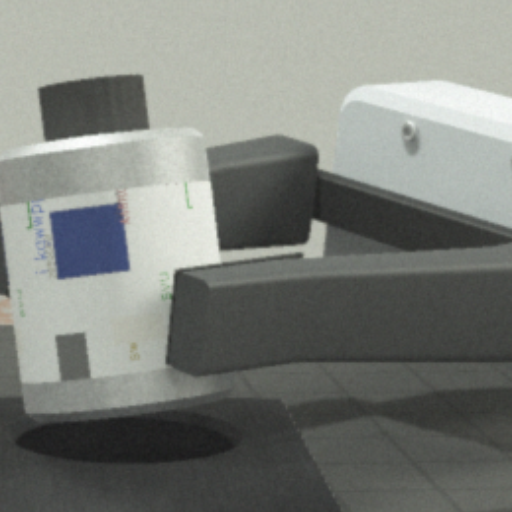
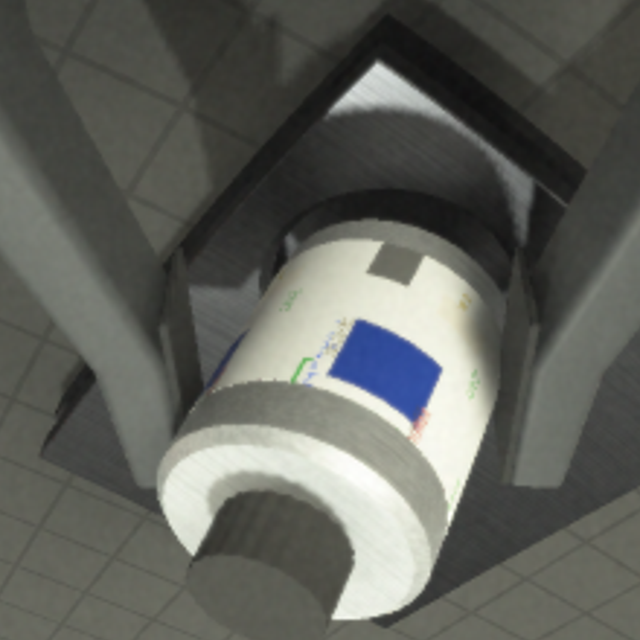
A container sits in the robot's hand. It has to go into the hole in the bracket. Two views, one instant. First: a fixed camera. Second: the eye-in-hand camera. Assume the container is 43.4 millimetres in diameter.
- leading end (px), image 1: (131, 408)
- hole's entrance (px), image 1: (124, 433)
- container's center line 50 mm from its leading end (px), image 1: (101, 166)
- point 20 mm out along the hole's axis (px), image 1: (126, 338)
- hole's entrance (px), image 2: (392, 298)
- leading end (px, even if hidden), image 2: (397, 314)
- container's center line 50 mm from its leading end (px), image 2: (298, 513)
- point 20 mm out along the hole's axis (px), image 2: (382, 369)
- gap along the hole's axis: 5 mm
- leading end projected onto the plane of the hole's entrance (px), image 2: (399, 295)
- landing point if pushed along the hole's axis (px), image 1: (131, 434)
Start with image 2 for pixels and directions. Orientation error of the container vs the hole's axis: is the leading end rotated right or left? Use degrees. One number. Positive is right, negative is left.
+12
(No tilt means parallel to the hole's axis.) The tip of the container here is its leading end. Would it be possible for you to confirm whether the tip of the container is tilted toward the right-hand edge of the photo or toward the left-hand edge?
It is tilted toward the right-hand edge.
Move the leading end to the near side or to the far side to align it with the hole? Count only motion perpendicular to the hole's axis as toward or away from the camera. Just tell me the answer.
far side
